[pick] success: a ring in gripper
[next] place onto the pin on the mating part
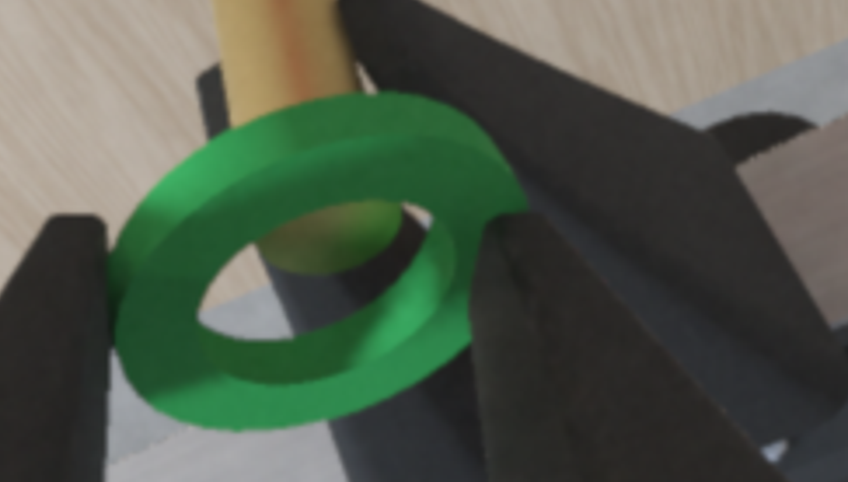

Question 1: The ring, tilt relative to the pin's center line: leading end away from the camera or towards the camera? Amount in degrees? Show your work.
If it were straight, the ring would be seen about 49° from end-on
It's seen about 52° from end-on
Its tail end leans 52 - 49 = 3° away from the camera, so its leading end points towards the camera
Answer: towards, 3°
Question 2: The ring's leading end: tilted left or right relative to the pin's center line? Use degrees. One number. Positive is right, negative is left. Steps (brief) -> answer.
Leading end at [307, 253]
10 mm back along its center line: [359, 367]
If it were straight, that would be at [333, 370]
The difference has a component of 26.6 px right
At about 15.86 px/mm, that's 26.6 / 15.86 = 1.7 mm
Its tail end leans asin(1.7 / 10) = 10° that way, so its leading end points left
Answer: -10
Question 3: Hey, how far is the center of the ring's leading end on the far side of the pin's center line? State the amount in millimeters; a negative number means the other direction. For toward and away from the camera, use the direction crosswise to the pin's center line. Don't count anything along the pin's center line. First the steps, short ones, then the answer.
Leading end at [307, 253], pin at [326, 223]
Gap along the axis ≈ 3.8 mm
Pushed straight on, it lands at [299, 214]
Its miss has a component of 15.3 px towards the camera
Scale that way ≈ 9.46 px/mm
Offset = 15.3 / 9.46 = 1.6 mm
Answer: -1.6
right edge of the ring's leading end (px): [502, 182]
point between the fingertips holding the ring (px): [293, 261]
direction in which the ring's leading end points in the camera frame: [-0.28, -0.67, 0.69]
